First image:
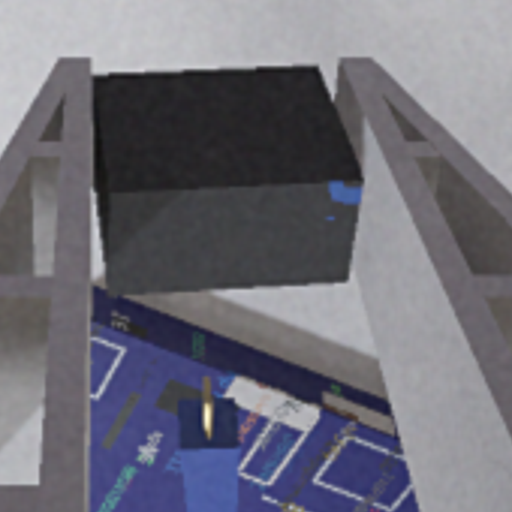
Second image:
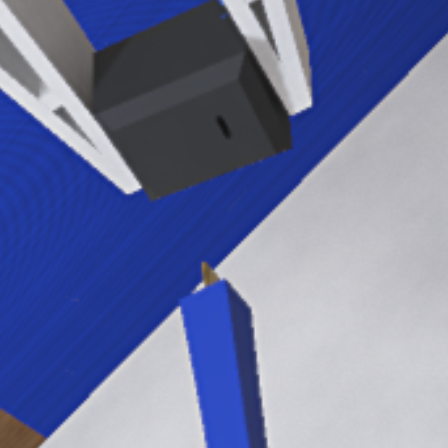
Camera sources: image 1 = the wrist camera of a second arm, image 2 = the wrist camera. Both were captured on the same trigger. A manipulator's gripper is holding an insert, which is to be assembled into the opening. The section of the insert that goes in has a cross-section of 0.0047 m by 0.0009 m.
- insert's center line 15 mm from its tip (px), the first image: [209, 466]

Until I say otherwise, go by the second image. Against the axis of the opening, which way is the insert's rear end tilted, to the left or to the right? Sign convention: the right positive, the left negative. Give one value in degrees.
4.3

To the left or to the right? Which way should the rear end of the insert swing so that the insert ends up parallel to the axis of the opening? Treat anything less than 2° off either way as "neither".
left
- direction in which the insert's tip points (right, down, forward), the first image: [-0.07, -0.80, -0.59]
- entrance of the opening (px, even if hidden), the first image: [258, 241]
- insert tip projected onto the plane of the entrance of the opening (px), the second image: [203, 141]
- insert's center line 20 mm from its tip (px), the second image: [227, 381]
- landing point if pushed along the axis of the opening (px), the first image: [221, 236]

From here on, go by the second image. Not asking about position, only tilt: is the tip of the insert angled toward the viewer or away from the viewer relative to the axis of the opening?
away

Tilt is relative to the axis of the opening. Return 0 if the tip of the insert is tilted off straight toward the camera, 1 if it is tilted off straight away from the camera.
1
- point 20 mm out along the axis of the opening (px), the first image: [244, 364]
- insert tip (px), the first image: [207, 389]

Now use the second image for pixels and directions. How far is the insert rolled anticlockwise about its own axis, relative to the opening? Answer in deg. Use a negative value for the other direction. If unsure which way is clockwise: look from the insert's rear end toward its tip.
5.4

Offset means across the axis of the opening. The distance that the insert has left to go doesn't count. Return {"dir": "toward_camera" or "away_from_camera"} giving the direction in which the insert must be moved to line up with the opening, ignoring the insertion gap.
{"dir": "toward_camera"}
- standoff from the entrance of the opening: 25.5 mm
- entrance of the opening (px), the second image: [224, 127]
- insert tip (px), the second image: [210, 270]
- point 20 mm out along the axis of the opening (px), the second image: [230, 227]

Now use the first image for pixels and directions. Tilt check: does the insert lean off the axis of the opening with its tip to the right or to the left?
left
